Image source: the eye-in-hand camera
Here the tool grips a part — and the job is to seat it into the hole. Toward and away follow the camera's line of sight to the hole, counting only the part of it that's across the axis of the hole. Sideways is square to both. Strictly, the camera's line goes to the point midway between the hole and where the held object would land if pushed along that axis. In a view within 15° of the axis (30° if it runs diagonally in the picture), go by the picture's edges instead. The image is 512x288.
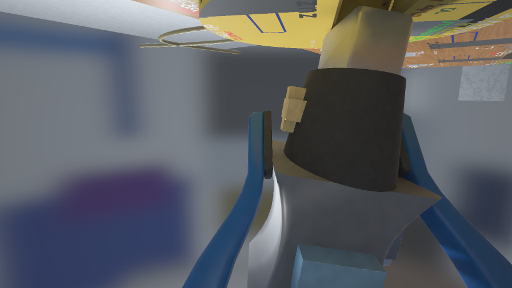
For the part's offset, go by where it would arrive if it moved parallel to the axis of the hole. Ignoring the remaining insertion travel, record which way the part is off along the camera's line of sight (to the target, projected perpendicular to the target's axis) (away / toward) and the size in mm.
Away, 3 mm
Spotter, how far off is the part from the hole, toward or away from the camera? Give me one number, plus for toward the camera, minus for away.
-3 mm
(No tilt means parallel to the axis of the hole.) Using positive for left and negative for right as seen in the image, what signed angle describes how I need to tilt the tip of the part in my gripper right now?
8°
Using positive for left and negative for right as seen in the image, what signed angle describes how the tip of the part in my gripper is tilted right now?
-8°
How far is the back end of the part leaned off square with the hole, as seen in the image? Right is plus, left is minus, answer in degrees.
-8°
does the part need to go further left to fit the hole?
no
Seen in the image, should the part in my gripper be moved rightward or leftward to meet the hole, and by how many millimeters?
Rightward, 1 mm
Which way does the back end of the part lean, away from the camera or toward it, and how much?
Toward the camera, 4 degrees.
